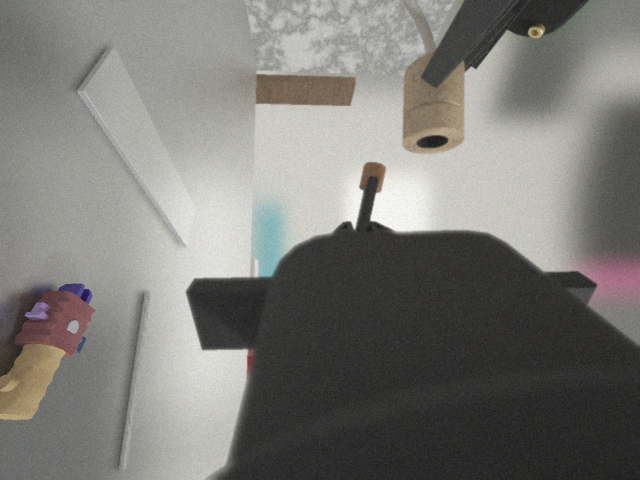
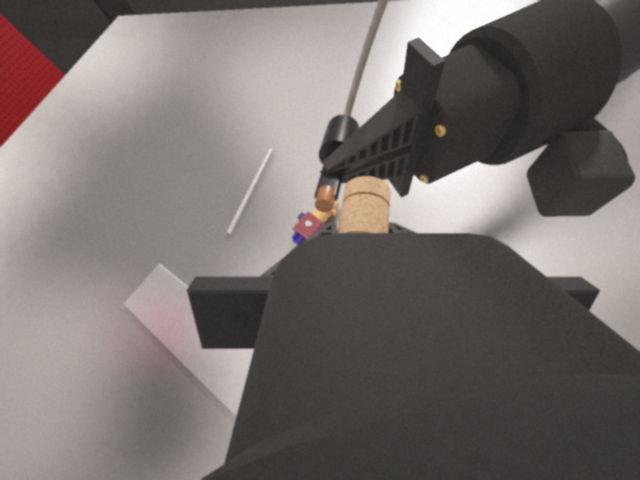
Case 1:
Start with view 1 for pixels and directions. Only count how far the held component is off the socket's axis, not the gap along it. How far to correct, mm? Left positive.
-18 mm

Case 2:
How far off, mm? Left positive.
18 mm

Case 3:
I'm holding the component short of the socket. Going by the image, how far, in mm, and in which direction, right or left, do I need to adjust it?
18 mm, right

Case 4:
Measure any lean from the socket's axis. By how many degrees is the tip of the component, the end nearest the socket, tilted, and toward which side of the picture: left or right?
9° to the right

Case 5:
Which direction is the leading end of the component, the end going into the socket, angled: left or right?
right

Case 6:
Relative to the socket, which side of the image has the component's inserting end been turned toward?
Right

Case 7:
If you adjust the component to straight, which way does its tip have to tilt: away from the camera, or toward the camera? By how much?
Toward the camera, 3 degrees

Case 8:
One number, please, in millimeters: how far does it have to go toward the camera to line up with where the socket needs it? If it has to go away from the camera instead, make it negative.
+14 mm

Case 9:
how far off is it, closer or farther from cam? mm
farther, 14 mm

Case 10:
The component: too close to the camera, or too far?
Too far
